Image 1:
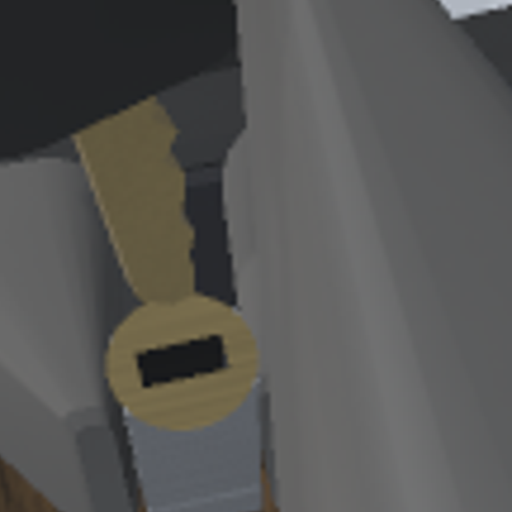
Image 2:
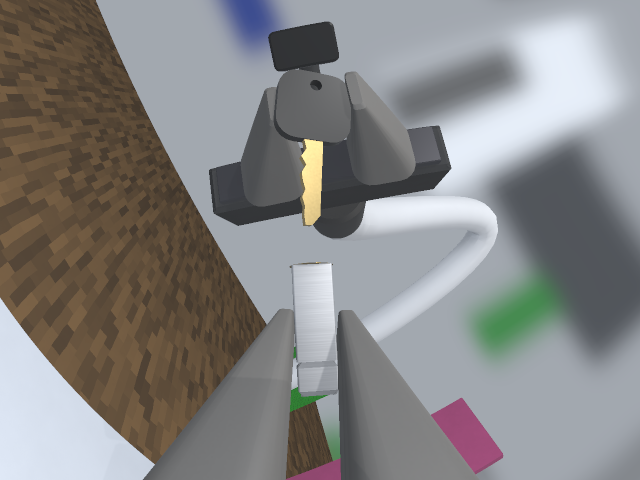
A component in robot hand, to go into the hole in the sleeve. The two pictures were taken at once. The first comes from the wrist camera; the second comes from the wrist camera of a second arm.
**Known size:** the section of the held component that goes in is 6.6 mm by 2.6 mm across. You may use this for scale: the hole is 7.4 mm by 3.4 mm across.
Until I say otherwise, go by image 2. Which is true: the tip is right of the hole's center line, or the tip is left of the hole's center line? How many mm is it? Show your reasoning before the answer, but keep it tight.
Tip at (307, 225), hole at (311, 266)
Gap along the axis ≈ 11.7 mm
Pushed straight in, it lands at (309, 265)
Its miss has a component of 1.5 px left
Scale that way ≈ 3.49 px/mm
Offset = 1.5 / 3.49 = 0.4 mm
Answer: 0.4 mm left

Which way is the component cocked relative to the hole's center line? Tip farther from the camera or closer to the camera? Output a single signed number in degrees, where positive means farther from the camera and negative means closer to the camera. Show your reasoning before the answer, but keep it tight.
Tip at (307, 225)
50 mm back along its center line: (315, 76)
If it were straight, that would be at (301, 85)
The difference has a component of 10.0 px closer to the camera
At about 1.77 px/mm, that's 10.0 / 1.77 = 5.6 mm
Its back end leans asin(5.6 / 50) = 6° that way, so its tip points farther from the camera
Answer: 6

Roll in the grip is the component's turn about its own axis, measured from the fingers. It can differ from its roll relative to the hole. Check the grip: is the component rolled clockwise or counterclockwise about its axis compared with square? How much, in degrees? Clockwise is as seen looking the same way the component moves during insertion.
23 deg counterclockwise

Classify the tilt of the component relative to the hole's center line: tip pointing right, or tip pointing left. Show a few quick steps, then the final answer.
Tip at (307, 225)
50 mm back along its center line: (315, 76)
If it were straight, that would be at (301, 85)
The difference has a component of 14.0 px right
At about 2.98 px/mm, that's 14.0 / 2.98 = 4.7 mm
Its back end leans asin(4.7 / 50) = 5° that way, so its tip points left
Answer: Left

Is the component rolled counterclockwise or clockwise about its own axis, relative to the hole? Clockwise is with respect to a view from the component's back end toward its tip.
Counterclockwise

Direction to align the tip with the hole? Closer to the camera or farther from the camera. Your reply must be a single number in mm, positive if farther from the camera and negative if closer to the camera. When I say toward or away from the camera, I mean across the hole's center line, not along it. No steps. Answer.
1.5

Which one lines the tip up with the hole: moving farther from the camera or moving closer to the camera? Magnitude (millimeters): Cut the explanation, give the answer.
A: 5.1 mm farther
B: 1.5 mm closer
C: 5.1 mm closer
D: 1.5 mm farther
D
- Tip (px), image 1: (176, 287)
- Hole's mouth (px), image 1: (182, 361)
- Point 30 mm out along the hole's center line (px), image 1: (159, 197)
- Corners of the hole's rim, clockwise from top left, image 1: (134, 353), (220, 333), (230, 368), (142, 388)
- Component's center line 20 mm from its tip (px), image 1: (128, 144)
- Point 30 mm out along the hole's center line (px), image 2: (306, 169)
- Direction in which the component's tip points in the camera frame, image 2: [-0.04, 0.99, -0.10]
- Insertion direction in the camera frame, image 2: [0.06, 0.98, -0.21]
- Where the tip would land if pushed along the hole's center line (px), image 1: (184, 344)
